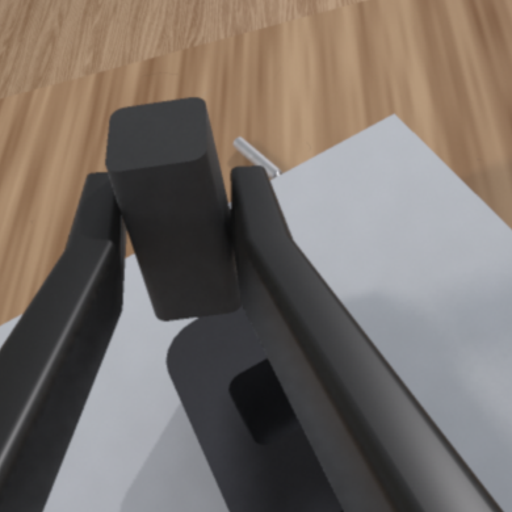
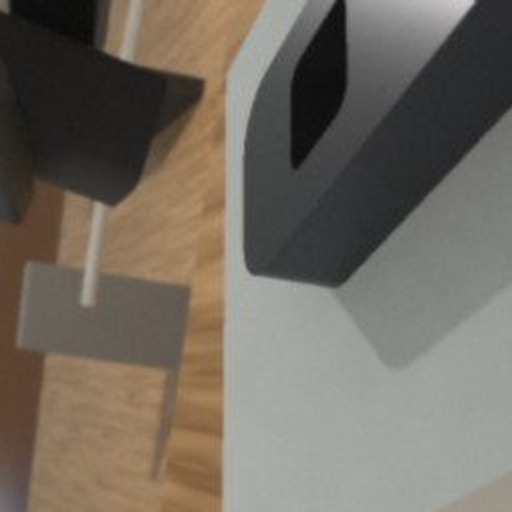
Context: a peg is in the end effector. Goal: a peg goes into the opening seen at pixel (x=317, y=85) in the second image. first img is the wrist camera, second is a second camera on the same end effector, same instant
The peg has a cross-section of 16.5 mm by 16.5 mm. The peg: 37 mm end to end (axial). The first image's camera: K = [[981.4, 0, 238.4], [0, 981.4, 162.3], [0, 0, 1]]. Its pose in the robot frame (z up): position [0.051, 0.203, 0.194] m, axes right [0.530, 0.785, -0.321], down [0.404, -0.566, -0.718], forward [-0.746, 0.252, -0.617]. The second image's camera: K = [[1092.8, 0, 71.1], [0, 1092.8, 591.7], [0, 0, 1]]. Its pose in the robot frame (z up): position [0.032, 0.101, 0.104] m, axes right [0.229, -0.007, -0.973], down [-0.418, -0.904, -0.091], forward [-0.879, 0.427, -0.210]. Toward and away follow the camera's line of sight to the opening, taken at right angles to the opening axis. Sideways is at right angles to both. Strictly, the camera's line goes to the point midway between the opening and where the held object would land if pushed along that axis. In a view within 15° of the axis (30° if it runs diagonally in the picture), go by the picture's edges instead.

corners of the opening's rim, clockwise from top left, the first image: (223, 382), (304, 336), (345, 402), (257, 451)
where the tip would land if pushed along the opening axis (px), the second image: (277, 170)
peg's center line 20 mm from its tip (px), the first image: (177, 207)
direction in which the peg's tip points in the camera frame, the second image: [0.94, 0.25, 0.24]
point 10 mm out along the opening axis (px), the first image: (266, 360)
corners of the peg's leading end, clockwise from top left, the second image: (171, 72), (138, 186), (110, 210), (139, 107)
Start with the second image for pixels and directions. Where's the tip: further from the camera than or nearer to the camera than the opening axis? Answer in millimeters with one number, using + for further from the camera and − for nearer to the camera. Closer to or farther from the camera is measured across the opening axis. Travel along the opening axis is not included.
+8.3
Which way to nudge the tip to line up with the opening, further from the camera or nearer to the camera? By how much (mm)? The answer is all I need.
nearer, 8.3 mm
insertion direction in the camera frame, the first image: [0.32, 0.72, 0.62]
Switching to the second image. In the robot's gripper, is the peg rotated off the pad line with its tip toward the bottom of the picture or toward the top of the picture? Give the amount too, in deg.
up, 9.6°
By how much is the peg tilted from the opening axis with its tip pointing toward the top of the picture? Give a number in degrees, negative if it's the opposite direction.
-9.4
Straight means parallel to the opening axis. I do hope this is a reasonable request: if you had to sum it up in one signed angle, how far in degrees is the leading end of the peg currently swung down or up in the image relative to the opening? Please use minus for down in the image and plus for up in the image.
-9.4°
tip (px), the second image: (139, 145)
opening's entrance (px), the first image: (282, 391)
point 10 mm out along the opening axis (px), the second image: (251, 72)
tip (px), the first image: (198, 283)
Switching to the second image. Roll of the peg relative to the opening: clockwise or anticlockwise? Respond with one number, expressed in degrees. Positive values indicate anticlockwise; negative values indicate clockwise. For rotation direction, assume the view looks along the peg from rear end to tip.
-20.0
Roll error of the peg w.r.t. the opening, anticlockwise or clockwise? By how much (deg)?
clockwise, 20.0°
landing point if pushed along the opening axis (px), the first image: (236, 353)
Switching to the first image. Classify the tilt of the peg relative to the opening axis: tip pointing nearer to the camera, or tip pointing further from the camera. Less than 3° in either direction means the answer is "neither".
further
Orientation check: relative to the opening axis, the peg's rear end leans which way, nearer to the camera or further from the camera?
nearer
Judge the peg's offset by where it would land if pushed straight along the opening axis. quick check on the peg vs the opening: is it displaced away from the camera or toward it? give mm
away from the camera, 14.1 mm
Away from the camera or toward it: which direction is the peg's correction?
Toward the camera.
